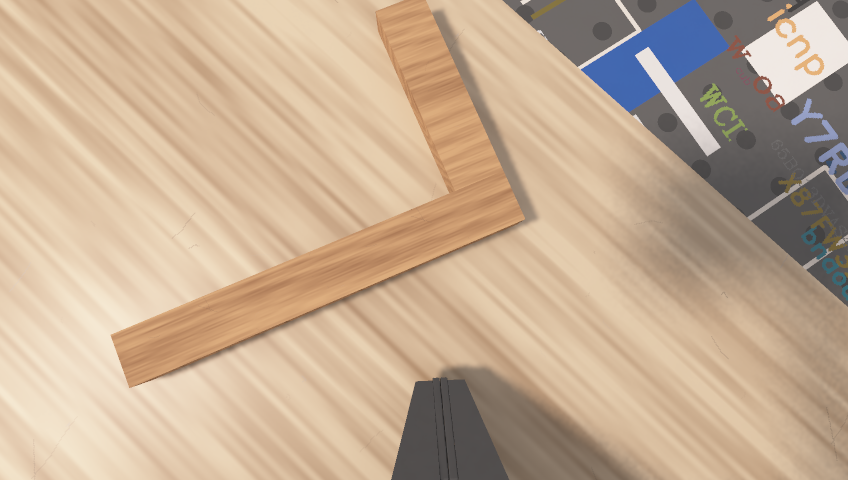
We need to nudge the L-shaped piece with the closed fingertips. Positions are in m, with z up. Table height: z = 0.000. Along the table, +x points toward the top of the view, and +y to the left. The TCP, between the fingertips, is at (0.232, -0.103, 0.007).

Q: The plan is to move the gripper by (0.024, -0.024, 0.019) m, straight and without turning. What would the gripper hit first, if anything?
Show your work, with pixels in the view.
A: Path of the gripper's tip: (439, 394) to (540, 311)
Height above the table: 0.007 m to 0.026 m
Nothing is in the way.
Answer: Nothing

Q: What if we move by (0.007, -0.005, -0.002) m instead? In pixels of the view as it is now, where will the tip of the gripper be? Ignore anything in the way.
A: (457, 367)
